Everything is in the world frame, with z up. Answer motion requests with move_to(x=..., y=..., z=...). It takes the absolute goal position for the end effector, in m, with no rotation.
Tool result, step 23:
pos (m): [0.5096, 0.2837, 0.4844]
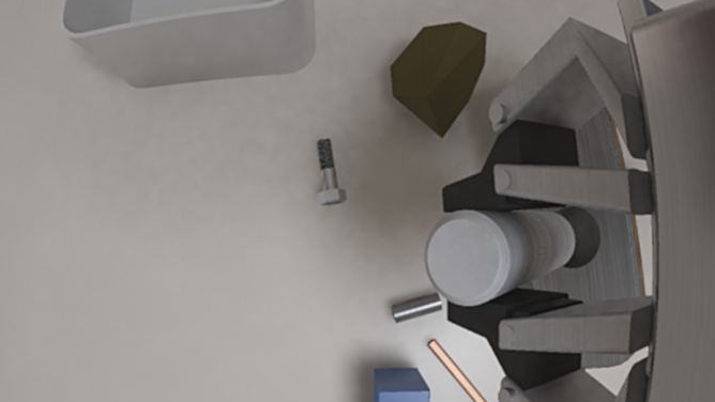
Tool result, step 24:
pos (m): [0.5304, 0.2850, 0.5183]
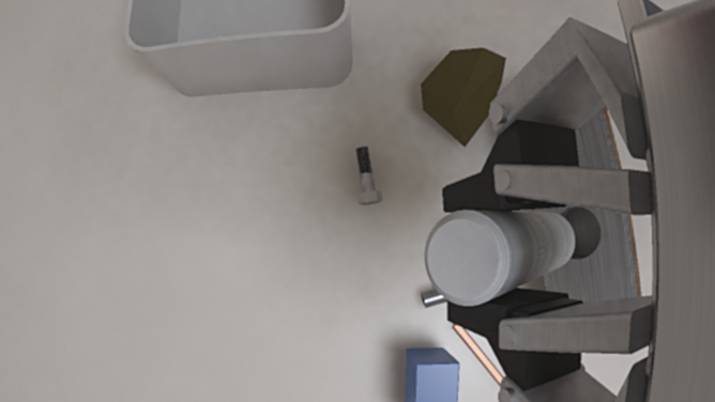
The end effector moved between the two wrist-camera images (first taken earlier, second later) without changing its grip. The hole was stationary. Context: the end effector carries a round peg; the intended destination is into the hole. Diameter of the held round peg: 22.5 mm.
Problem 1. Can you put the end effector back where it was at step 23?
move_to(x=0.5096, y=0.2837, z=0.4844)
